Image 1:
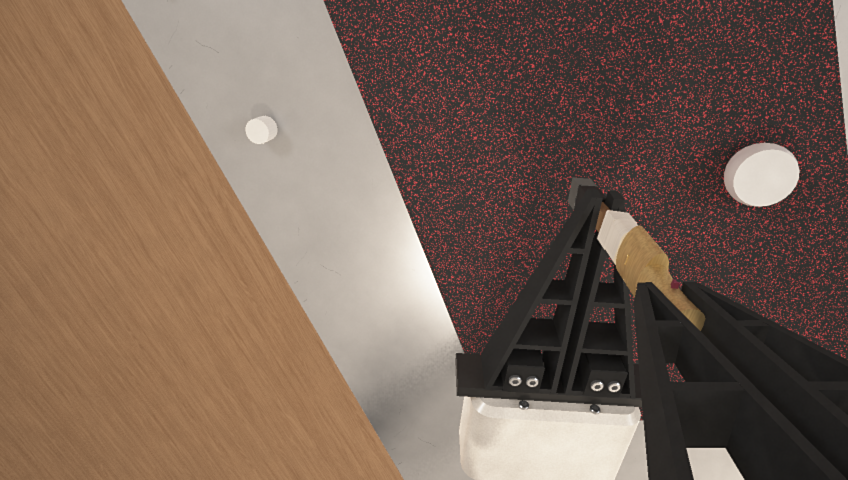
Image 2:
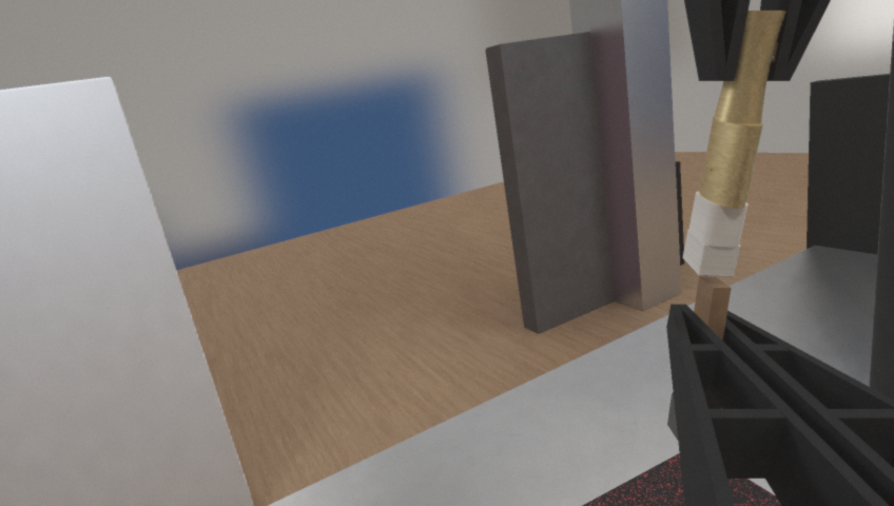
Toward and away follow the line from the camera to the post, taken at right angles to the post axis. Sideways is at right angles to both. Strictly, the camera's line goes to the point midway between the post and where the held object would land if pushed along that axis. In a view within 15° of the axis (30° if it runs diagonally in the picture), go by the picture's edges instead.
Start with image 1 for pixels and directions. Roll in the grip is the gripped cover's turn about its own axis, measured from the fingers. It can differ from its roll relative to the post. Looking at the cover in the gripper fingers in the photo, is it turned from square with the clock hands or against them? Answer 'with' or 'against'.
with
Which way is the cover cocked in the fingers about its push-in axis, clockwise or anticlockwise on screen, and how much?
clockwise, 9.1°
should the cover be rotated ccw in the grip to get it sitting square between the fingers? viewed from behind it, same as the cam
yes
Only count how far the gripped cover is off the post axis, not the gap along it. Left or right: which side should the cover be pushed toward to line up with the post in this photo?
right
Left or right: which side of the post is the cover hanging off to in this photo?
left
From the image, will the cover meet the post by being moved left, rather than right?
No
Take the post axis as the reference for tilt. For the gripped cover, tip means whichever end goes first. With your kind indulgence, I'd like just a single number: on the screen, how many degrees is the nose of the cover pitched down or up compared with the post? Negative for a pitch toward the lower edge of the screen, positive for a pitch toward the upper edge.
+3.9°
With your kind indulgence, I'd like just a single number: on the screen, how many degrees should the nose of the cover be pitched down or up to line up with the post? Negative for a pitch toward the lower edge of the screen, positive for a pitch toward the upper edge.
-3.9°
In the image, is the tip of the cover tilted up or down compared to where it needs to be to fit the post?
up
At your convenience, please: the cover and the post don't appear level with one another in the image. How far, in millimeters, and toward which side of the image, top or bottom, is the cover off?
Toward the top, 2.8 mm
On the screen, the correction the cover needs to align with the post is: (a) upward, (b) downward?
(b) downward
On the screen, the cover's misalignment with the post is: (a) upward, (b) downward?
(a) upward
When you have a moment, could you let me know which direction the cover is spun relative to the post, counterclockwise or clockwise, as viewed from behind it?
Clockwise
